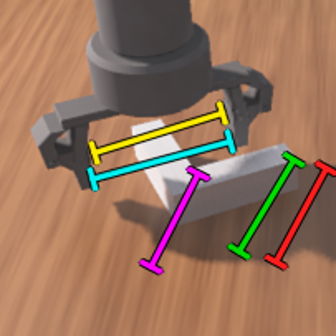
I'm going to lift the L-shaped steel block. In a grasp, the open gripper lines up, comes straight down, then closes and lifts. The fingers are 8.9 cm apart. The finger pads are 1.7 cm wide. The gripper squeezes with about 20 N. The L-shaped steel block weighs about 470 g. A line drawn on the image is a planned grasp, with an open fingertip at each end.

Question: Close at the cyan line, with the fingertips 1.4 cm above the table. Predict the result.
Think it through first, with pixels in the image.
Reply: Open fingertips: [92, 179] and [230, 141]
Way in: clear.
The fingers overlap it by 0.9 cm from their tips.
Width at the pads: 1.8 cm
Once gripped, the pads press on it head-on.
Weight: about 470 g
Center of mass: [201, 174], 2.7 cm horizontally from the middle of where it's gripped
The pads can hold that.
Answer: It's held firmly, and lifts cleanly.
